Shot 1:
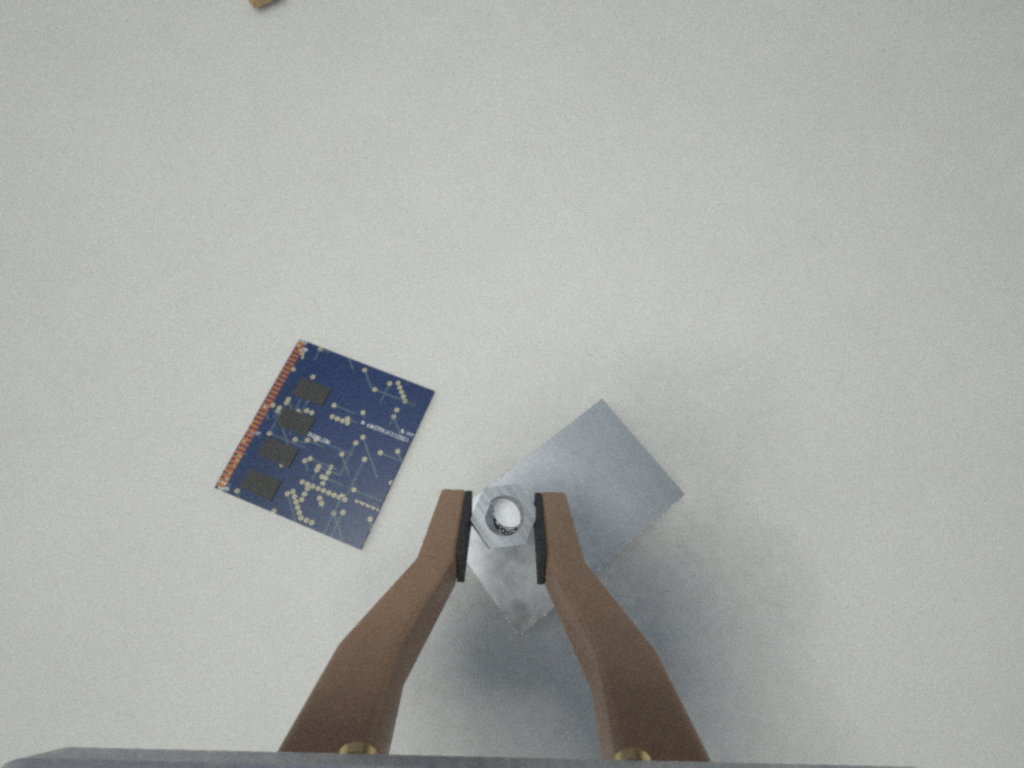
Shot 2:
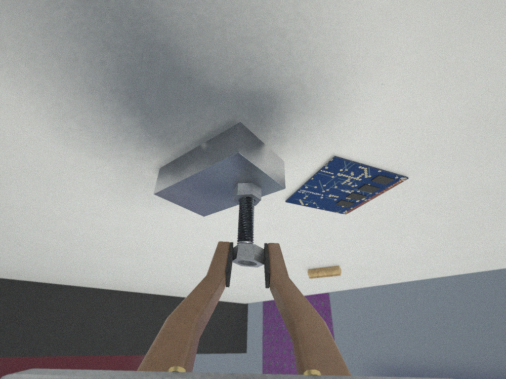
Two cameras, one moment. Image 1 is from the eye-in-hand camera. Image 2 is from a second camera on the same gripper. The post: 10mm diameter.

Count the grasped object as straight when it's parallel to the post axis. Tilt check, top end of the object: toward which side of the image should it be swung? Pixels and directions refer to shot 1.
Left
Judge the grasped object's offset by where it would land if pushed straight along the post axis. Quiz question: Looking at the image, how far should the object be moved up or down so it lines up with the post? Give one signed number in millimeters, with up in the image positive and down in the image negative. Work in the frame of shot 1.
+2 mm
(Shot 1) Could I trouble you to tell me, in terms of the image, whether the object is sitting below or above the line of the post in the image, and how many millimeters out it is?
Below, 2 mm
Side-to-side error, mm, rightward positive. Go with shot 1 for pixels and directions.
-2 mm
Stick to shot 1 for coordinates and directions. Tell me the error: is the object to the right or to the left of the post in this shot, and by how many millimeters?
To the left, 2 millimeters
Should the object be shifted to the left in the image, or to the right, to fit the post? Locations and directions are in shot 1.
It should be shifted to the right.
